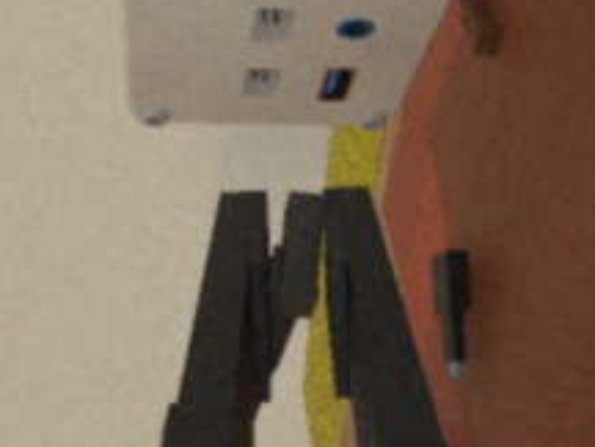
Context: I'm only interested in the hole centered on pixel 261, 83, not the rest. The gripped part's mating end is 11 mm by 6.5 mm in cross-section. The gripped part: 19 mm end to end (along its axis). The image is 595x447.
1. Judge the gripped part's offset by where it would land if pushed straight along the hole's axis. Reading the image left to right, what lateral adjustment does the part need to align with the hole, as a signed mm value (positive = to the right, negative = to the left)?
-7.1 mm
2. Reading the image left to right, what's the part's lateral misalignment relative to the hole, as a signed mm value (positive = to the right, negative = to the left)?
+7.1 mm
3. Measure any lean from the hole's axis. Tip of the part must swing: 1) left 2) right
1
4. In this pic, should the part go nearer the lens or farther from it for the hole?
Farther
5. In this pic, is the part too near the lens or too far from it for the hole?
Too near
